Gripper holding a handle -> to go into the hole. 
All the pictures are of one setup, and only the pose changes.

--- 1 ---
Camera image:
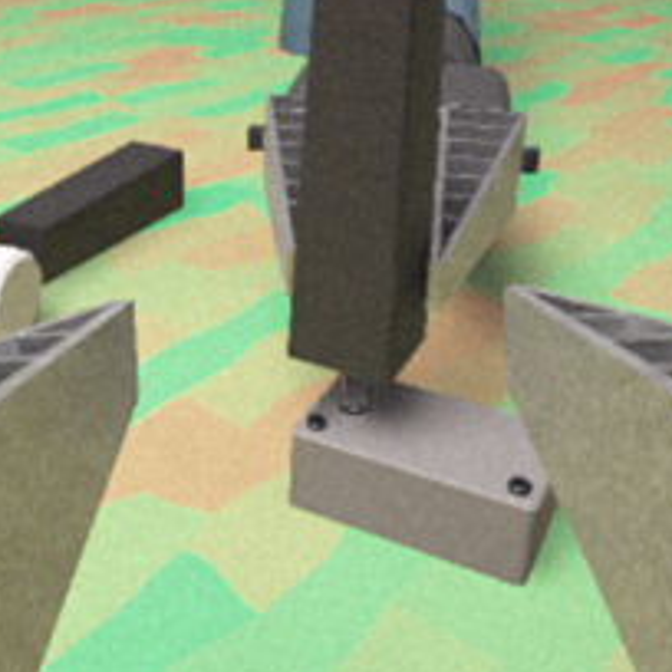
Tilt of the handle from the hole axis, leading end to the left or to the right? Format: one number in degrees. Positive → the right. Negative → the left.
0
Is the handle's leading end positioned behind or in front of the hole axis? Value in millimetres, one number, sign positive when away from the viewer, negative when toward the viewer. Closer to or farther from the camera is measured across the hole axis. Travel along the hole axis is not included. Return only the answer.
0
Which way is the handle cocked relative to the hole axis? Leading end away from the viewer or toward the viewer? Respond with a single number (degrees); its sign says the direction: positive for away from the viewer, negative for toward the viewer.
0
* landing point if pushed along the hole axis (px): [353, 406]

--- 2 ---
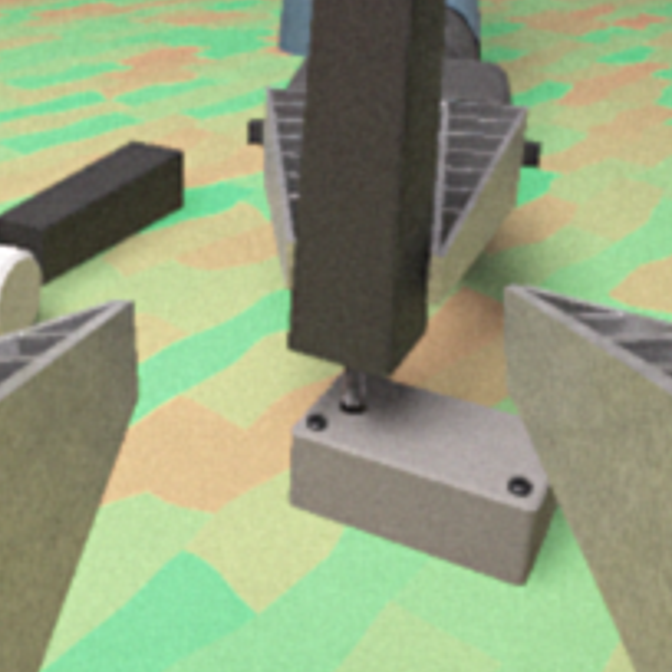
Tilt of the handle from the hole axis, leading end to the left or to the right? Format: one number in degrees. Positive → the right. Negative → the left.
0
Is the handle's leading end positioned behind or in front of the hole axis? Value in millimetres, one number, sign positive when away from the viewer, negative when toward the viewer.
0
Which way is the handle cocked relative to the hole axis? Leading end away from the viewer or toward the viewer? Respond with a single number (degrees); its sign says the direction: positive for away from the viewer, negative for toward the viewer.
0
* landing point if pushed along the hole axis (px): [353, 407]

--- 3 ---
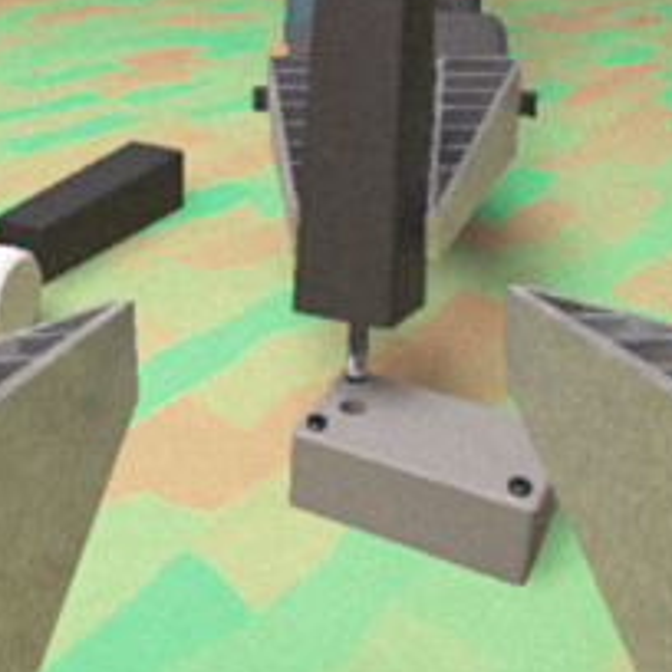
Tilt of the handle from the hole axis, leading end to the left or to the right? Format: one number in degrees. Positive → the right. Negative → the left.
1
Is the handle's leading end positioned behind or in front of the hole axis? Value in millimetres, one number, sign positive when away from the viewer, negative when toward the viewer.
8
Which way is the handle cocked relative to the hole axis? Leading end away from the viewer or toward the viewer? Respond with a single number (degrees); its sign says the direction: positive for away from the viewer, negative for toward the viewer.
-11
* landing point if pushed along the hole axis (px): [355, 391]
